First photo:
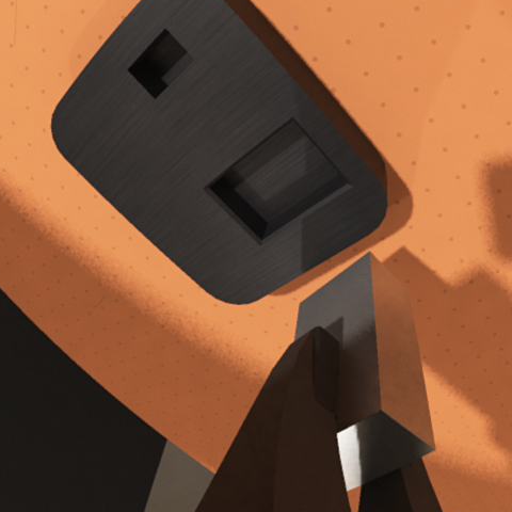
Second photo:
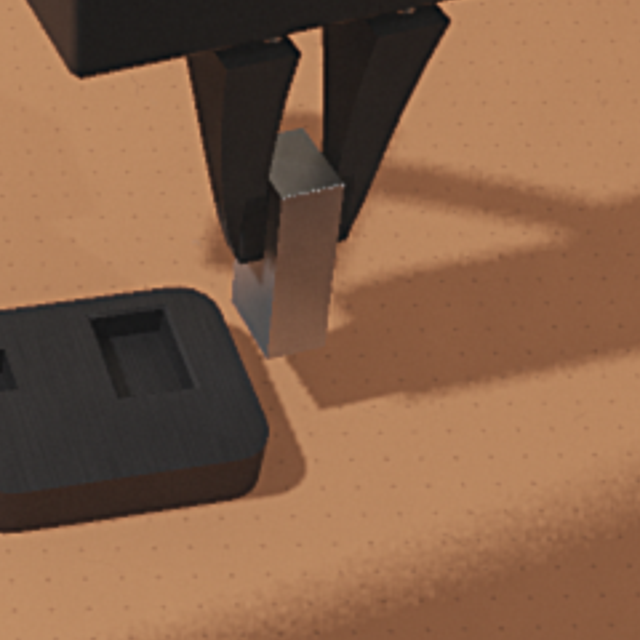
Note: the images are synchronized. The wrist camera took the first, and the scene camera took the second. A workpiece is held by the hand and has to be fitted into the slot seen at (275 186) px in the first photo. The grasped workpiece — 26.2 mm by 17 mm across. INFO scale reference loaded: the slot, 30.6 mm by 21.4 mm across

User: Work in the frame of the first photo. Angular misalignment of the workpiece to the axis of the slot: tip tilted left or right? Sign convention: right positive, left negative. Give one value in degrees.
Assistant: -2

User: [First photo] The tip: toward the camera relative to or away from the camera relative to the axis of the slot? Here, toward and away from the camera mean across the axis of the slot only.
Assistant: away

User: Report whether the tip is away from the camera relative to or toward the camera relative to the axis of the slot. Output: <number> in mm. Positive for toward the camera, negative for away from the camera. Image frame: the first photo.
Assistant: -26.9

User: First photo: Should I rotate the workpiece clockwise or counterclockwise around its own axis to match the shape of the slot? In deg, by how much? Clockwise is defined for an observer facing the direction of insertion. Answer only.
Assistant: 4° clockwise

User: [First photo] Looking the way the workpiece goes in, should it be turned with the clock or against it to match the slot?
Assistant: With it

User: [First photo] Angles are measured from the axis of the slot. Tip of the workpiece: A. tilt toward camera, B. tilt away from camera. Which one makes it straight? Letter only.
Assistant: A

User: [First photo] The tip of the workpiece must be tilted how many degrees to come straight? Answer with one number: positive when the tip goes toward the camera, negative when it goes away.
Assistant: +7°

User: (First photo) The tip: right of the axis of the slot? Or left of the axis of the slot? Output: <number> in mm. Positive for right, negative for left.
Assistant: 26.1

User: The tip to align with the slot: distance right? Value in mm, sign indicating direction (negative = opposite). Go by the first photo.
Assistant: -26.1
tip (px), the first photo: [353, 296]
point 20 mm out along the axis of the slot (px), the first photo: [258, 230]
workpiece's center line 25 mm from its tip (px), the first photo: [354, 356]
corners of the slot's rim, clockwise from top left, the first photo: [207, 189], [292, 122], [347, 185], [261, 242]
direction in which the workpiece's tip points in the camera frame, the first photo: [0.02, -0.50, 0.87]
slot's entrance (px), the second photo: [142, 350]
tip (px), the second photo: [277, 324]
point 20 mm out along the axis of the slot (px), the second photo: [151, 299]
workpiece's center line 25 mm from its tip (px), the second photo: [284, 252]
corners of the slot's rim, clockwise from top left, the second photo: [90, 316], [164, 306], [195, 385], [120, 396]
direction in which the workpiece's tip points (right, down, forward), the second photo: [0.05, 0.67, 0.74]
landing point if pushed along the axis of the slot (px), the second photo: [273, 339]
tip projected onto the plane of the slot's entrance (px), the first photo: [354, 282]
